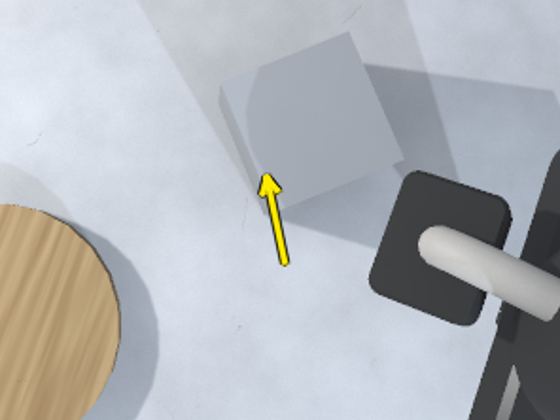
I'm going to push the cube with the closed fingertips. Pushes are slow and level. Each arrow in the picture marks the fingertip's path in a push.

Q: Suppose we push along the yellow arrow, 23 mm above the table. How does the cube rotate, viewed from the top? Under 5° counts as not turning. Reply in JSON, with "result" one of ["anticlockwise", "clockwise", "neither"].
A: {"result": "clockwise"}
